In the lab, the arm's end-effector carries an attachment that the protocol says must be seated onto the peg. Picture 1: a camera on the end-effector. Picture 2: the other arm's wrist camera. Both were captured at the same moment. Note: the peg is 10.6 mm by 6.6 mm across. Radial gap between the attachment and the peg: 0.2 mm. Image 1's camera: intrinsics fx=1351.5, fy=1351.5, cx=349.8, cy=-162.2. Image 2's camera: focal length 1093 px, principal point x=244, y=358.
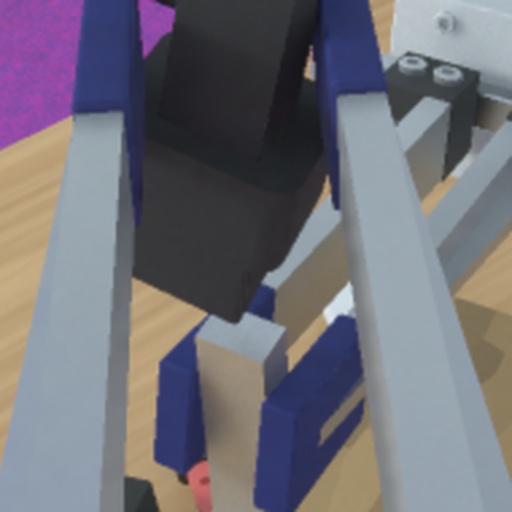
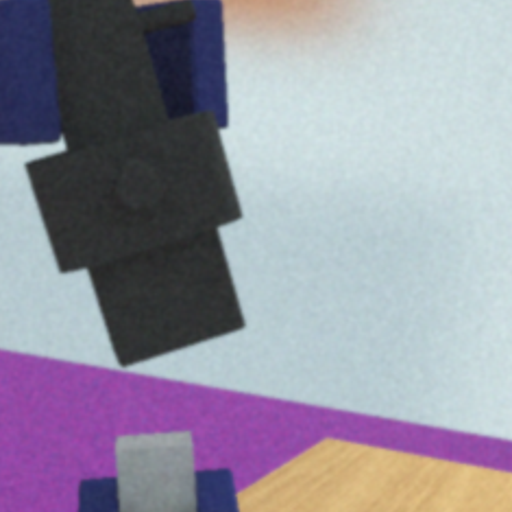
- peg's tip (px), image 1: x=240, y=332
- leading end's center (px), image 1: x=198, y=260
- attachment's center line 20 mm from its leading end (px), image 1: x=219, y=155
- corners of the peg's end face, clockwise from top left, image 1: x=220, y=302, x=286, y=328, x=262, y=363, x=195, y=336
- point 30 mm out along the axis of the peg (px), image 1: x=227, y=164
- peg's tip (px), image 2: x=153, y=440
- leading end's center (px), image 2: x=177, y=338
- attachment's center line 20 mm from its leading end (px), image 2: x=135, y=200
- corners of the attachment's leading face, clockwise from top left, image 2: x=112, y=348, x=229, y=310, x=248, y=328, x=120, y=369
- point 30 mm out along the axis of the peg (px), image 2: x=139, y=225
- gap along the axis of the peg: 13.8 mm
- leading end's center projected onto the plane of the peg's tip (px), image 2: x=183, y=433
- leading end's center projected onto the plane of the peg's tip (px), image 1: x=205, y=333
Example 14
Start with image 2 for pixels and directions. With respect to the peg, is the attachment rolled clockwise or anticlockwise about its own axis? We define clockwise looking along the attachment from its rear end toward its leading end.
anticlockwise
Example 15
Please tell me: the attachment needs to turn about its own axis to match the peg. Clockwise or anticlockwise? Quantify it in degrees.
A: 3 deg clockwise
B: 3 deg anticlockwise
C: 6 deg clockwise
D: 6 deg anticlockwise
C
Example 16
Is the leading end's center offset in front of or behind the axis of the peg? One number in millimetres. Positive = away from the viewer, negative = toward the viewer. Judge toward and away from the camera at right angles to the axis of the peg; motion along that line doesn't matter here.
2.4
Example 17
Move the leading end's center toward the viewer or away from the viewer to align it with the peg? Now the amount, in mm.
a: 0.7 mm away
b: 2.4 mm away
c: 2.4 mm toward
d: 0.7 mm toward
c
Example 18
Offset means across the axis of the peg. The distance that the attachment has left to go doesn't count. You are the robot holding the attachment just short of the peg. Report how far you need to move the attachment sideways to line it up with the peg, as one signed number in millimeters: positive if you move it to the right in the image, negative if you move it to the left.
-4.2 mm
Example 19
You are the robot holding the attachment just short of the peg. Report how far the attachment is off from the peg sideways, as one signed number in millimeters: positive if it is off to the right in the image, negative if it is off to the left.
+4.2 mm
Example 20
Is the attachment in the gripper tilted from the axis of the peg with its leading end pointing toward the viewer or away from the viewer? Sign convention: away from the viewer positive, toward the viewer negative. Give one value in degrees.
1
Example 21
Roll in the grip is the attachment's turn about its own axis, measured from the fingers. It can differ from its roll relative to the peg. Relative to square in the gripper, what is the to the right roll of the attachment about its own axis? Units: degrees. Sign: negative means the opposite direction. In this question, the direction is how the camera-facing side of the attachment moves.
-28
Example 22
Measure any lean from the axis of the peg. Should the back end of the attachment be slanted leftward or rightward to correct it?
It should be slanted rightward.
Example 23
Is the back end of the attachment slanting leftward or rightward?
It slants leftward.
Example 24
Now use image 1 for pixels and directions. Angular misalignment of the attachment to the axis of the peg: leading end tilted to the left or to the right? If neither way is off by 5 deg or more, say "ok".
left
